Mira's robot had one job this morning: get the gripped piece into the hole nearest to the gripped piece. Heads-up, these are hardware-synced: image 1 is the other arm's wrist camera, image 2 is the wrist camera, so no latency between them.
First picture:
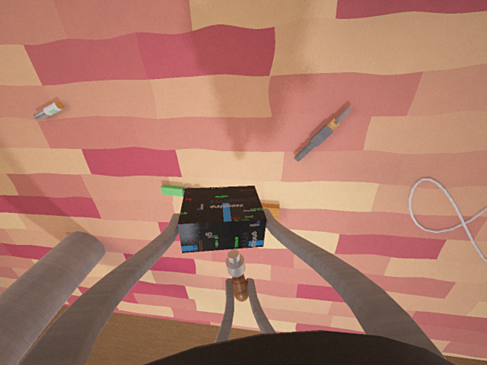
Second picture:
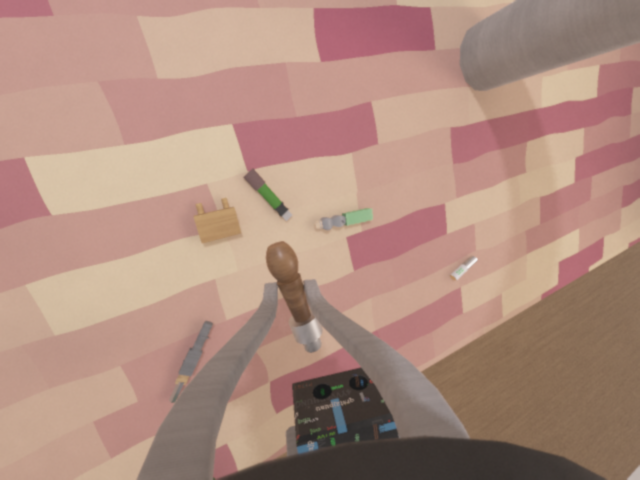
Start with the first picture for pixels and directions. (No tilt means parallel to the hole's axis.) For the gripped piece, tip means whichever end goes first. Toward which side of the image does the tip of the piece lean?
Left
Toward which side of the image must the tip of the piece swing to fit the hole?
Right
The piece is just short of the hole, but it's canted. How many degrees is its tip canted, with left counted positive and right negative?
+8.9°
